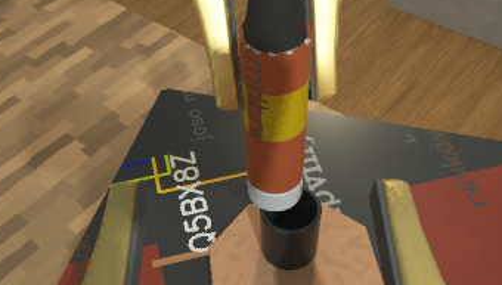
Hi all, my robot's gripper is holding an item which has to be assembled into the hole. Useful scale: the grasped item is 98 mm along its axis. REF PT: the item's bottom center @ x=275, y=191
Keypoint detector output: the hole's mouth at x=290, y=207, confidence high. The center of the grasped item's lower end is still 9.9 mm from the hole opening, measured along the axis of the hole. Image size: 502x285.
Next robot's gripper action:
Shift the item 5 mm right and 1 mm to the far side. Then guide it straight in.
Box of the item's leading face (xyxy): [251, 173, 298, 210]
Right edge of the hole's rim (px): x=317, y=208
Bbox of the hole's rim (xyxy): [264, 187, 317, 230]
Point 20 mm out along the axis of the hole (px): x=292, y=169
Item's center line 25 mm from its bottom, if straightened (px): x=275, y=137
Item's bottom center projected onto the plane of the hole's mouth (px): x=274, y=209
